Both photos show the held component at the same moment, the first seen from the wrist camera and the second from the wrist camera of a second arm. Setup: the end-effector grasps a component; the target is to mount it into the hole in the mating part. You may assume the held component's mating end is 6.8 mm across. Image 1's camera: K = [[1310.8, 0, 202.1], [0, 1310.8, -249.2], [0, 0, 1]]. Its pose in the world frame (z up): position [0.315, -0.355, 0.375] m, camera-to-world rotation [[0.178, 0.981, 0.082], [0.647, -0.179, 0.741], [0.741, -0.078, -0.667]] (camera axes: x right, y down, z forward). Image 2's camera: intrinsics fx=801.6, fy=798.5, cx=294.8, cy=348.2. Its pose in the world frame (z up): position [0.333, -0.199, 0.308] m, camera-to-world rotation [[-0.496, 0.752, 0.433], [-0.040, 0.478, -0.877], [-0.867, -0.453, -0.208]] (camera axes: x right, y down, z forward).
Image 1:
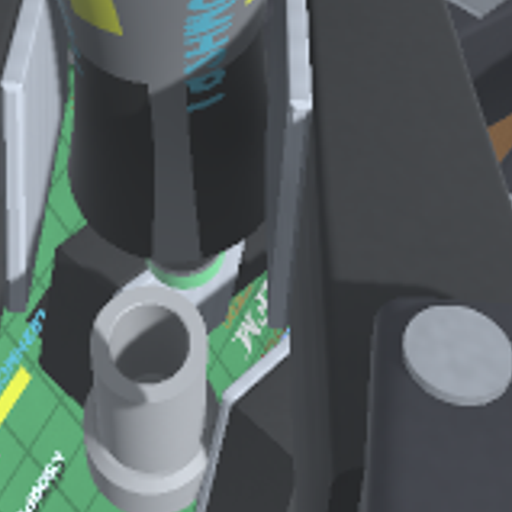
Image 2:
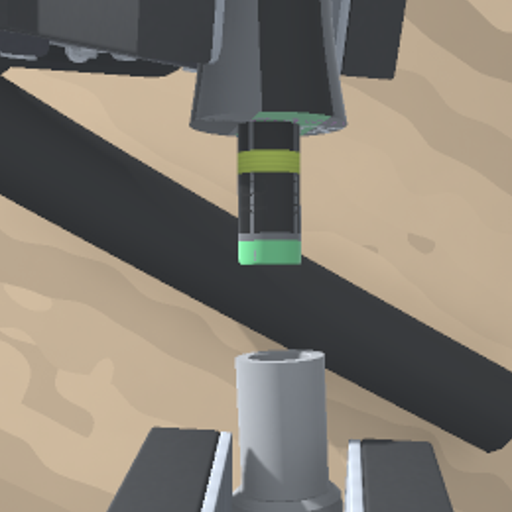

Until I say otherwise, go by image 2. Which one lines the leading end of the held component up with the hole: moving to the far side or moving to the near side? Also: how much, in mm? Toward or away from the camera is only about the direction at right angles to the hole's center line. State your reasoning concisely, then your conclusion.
Image 2: leading end at [270, 264], hole at [279, 355]
Image 1: leading end at [184, 251], hole at [149, 342]
Let g be the gap along the axis, d the offset away from image 2's camera, and s the offset to the right in image 2
s ≈ -0.7 mm
In image 2 it looks 10.2 mm out along the axis: 0.99 g + 0.14 d = 10.2
In image 1 it looks 6.8 mm out along the axis: 0.41 g - 0.67 d + 0.62 s = 6.8
Solving: g = 10.9 mm, d = -4.1 mm
=> 4.1 mm to the far side
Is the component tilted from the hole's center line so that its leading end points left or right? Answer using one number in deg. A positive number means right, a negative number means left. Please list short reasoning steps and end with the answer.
Leading end at [270, 264]
20 mm back along its center line: [268, 76]
If it were straight, that would be at [261, 76]
The difference has a component of 6.2 px right
At about 9.37 px/mm, that's 6.2 / 9.37 = 0.7 mm
Its back end leans asin(0.7 / 20) = 2° that way, so its leading end points left
=> -2
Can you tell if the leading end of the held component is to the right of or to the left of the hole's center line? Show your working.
Leading end at [270, 264], hole at [279, 355]
Gap along the axis ≈ 10.9 mm
Pushed straight in, it lands at [274, 361]
Its miss has a component of 5.8 px left
Scale that way ≈ 8.75 px/mm
Offset = 5.8 / 8.75 = 0.7 mm
=> Left
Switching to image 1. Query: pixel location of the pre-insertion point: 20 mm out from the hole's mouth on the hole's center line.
[144, 228]
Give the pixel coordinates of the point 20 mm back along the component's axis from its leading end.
[174, 120]
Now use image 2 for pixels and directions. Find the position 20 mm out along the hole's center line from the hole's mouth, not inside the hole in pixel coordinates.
[272, 182]
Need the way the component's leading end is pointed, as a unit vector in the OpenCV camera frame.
[0.01, 0.99, 0.11]
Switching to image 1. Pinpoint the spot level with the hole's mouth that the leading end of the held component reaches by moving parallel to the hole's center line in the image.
[184, 311]
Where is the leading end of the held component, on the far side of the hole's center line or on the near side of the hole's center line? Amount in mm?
2.7 mm to the far side
